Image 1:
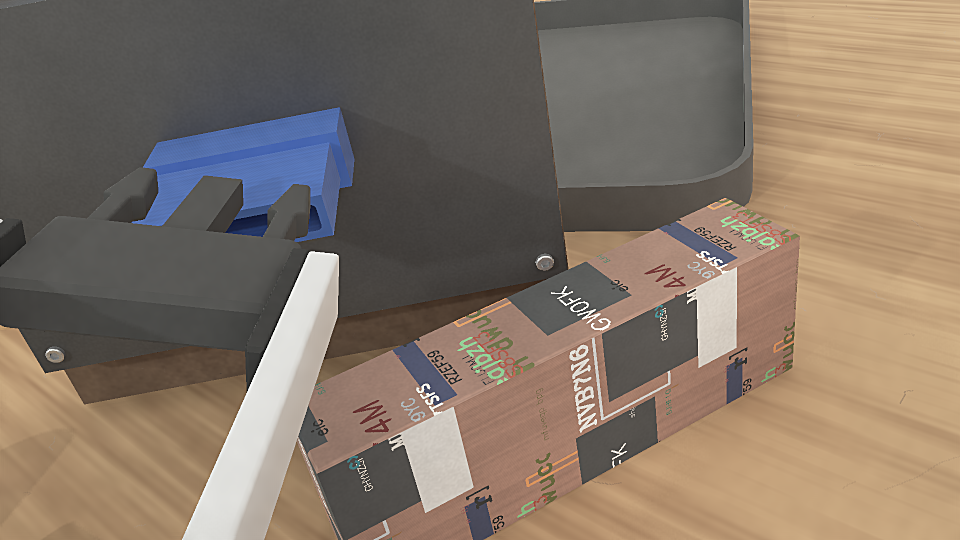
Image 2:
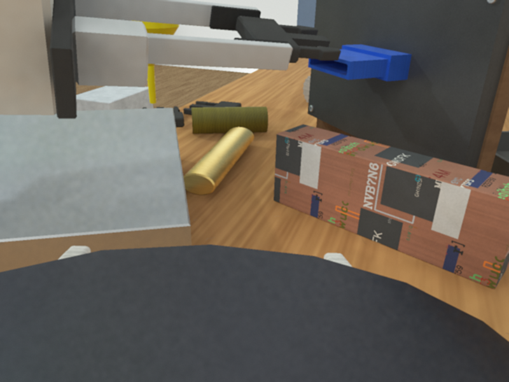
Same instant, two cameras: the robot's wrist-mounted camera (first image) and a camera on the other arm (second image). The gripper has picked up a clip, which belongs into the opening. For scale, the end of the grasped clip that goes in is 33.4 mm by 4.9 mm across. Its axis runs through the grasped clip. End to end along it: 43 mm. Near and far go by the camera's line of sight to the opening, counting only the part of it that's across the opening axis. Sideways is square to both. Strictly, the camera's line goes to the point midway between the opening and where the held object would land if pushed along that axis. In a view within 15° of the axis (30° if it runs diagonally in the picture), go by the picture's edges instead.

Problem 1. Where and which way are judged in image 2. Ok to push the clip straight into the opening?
Not yet. Swing the clip's tail end 6 degrees toward the bottom of the picture and 5 degrees toward the viewer, pivoting on its leading end. Twist it 16 degrees anticlockwise, as seen from its tail end. Move the clip 10.4 mm toward the bottom of the picture and 5.3 mm away from the viewer. Then guide it straight in.

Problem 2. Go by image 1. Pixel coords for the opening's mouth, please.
(230, 233)

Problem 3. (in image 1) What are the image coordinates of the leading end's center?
(224, 189)

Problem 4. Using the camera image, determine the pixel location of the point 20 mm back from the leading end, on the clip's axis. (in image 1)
(186, 240)

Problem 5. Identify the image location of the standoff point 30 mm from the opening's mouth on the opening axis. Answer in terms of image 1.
(198, 330)

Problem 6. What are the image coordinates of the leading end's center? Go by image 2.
(326, 43)

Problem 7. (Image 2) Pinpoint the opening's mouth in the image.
(327, 64)

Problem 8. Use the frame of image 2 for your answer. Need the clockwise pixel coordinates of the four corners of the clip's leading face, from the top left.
(315, 27), (341, 51), (338, 60), (313, 36)

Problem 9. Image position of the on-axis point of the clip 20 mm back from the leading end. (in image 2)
(290, 40)

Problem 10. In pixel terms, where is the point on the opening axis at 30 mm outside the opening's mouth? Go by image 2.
(277, 67)

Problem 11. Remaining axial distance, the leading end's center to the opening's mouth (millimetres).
4.4 mm

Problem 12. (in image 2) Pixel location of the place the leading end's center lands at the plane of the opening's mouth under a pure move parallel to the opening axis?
(333, 43)

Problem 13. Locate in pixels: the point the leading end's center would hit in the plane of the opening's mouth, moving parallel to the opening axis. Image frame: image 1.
(228, 178)
